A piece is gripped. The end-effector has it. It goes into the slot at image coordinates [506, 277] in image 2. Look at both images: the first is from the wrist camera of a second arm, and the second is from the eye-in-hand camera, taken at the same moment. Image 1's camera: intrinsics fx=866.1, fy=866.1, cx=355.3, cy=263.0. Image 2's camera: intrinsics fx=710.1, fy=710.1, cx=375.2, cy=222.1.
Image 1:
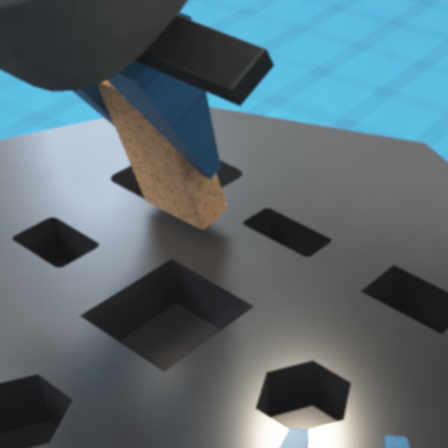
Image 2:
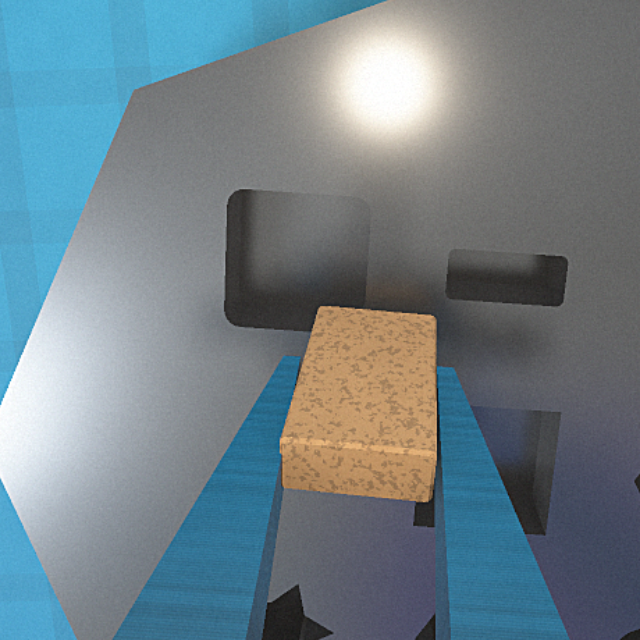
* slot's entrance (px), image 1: (286, 231)
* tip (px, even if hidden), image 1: (186, 205)
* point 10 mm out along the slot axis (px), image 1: (286, 204)
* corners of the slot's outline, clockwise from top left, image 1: (240, 223), (266, 206), (333, 240), (308, 258)
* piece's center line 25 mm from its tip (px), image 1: (163, 143)
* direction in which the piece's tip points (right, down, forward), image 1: [0.13, 0.68, 0.72]
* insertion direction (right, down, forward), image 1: [-0.04, 0.79, 0.61]
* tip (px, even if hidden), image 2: (375, 330)
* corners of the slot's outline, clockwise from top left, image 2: (449, 248), (569, 256), (562, 307), (444, 298)
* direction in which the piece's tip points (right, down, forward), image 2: [0.08, -0.40, 0.91]
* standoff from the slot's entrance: 0.4 cm
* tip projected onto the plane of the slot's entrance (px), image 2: (376, 325)
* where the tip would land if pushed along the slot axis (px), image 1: (187, 215)
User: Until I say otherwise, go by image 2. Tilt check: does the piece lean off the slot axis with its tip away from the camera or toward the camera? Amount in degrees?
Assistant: toward, 11 degrees
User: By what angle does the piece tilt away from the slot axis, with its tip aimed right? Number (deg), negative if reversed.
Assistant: +6
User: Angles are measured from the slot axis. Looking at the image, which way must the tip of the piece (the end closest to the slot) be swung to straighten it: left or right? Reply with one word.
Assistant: left
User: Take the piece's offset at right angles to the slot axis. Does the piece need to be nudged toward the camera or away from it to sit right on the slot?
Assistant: Toward it
